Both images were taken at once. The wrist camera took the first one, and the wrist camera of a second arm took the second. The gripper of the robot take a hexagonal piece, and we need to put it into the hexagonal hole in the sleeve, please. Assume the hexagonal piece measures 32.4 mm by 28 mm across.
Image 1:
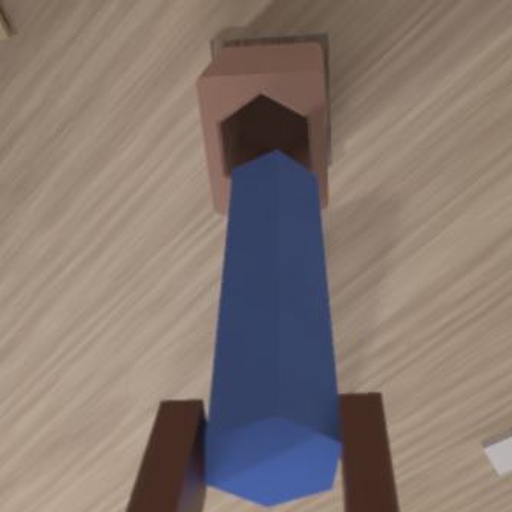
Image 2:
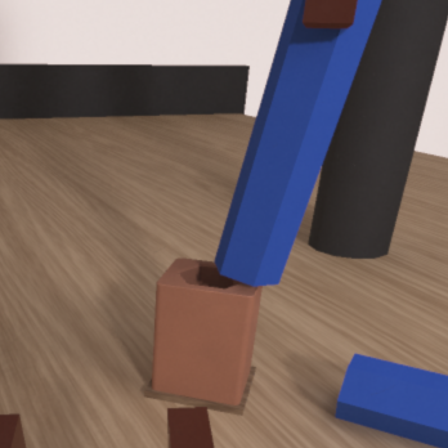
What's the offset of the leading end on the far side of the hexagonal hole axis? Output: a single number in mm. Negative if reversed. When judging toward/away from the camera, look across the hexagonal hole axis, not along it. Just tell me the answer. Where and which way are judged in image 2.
-0.5
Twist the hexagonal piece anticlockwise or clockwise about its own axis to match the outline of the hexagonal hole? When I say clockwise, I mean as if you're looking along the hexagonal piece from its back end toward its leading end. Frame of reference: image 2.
anticlockwise
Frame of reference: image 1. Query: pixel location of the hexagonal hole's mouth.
(265,147)
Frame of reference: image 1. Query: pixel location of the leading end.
(273,195)
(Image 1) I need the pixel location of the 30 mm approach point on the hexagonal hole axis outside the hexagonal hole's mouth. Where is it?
(259,176)
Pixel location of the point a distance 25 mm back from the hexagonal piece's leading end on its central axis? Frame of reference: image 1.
(273,236)
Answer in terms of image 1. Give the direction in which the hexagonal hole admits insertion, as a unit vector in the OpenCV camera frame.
[0.01, -0.57, 0.82]
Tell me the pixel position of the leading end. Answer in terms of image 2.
(245,272)
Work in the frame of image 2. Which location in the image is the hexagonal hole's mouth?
(212,275)
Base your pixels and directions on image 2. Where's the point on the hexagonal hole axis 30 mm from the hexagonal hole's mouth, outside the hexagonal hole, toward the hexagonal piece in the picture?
(218,211)
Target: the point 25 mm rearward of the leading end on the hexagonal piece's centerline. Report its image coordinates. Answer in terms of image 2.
(262,220)
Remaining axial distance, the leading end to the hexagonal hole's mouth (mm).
2.9 mm
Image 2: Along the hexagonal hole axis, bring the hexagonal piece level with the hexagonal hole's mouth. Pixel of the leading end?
(245,278)
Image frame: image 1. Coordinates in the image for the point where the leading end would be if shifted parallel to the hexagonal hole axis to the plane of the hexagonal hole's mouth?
(273,192)
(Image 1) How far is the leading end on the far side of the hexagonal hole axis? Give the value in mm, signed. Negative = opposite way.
14.3
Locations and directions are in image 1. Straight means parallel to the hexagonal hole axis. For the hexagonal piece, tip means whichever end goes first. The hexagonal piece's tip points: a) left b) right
a
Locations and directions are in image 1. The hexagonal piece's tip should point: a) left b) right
b
